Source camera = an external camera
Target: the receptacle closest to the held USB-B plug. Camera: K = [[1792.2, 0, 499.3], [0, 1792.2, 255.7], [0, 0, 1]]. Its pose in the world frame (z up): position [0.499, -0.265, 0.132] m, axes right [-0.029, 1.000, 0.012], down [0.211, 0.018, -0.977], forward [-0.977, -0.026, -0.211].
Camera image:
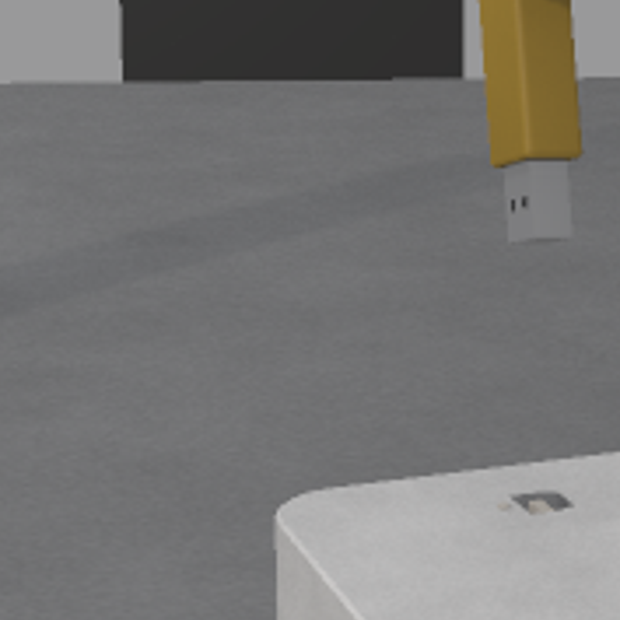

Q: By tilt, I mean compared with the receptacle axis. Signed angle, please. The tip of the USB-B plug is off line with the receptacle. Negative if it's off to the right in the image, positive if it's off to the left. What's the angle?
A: -5.4°
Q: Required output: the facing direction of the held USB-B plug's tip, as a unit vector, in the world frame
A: [0.28, 0.09, -0.95]
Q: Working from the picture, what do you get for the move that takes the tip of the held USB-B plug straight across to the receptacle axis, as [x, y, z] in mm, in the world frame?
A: [-0.3, 0.8, 0.0]
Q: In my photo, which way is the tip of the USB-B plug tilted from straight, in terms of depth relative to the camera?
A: Toward the camera
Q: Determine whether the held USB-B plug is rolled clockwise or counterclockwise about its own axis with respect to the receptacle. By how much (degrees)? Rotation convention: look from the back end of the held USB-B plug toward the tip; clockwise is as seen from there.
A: Can't tell exactly from this view: somewhere between 3.0° clockwise and 29.0° counterclockwise. I'd look again from closer, or from another side.
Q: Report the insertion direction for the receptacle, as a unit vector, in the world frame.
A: [0.00, 0.00, -1.00]
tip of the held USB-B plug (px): (542, 241)
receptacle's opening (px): (543, 502)
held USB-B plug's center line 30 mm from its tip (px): (527, 45)
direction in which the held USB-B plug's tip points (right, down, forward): [0.07, 0.99, -0.08]
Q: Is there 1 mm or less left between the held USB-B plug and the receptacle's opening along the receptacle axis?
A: no
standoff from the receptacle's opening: 42 mm
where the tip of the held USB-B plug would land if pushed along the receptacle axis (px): (538, 502)
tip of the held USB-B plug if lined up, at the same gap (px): (548, 240)
